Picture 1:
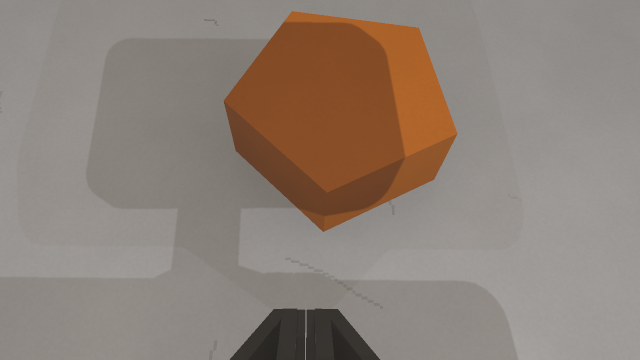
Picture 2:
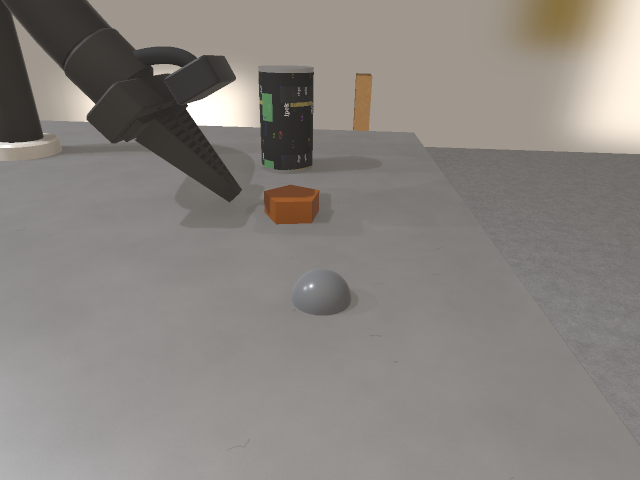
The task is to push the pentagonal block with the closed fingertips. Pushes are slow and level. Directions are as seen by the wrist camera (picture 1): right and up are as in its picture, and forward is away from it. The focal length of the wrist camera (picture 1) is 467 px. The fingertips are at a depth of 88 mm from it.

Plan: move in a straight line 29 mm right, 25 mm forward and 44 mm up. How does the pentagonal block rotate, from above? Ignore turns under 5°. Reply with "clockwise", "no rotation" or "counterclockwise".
counterclockwise

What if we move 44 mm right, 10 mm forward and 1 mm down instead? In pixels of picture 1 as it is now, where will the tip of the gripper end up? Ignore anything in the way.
[516, 327]

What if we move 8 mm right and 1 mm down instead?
[349, 348]
